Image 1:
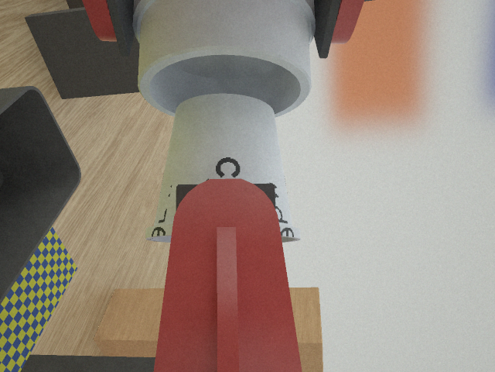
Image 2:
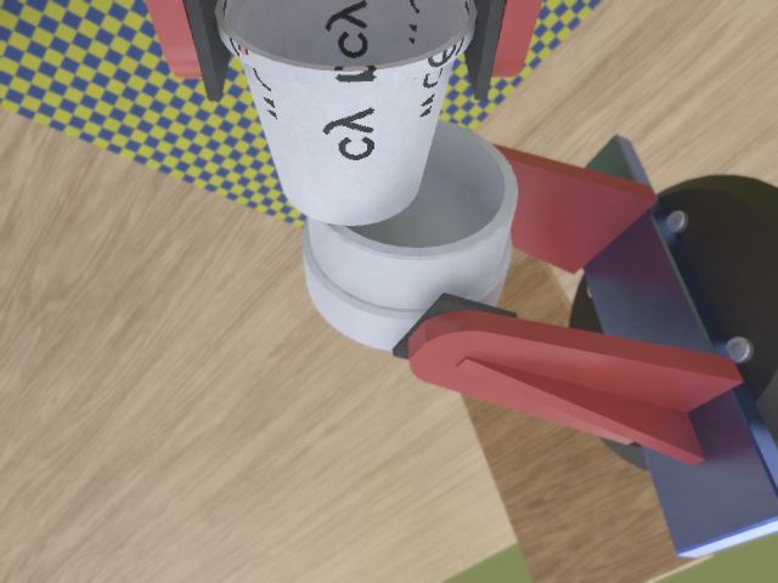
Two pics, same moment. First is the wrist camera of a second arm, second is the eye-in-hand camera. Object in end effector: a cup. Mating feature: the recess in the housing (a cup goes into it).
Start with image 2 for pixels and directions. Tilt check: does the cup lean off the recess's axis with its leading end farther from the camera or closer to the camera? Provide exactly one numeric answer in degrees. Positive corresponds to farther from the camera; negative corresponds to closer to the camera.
-1

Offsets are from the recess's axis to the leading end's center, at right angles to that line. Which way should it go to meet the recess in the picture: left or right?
Right

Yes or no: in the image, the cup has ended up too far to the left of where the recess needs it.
Yes

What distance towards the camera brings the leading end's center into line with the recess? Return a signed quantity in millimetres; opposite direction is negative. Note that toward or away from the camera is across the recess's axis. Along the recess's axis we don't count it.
-0.5

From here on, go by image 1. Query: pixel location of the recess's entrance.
(225, 94)

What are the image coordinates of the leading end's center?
(225, 114)

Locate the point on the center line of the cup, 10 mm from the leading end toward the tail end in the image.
(224, 156)

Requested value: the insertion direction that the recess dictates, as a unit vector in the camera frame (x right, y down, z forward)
[-0.02, -0.98, 0.21]

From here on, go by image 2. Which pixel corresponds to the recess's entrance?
(411, 178)

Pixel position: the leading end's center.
(351, 176)

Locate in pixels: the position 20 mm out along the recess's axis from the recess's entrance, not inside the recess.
(420, 68)

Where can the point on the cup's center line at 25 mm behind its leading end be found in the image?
(347, 28)

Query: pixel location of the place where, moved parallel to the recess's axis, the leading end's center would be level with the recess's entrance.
(351, 178)

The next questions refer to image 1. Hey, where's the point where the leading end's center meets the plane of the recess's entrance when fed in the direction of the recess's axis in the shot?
(225, 113)

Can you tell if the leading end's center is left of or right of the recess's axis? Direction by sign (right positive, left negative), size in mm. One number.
-0.1
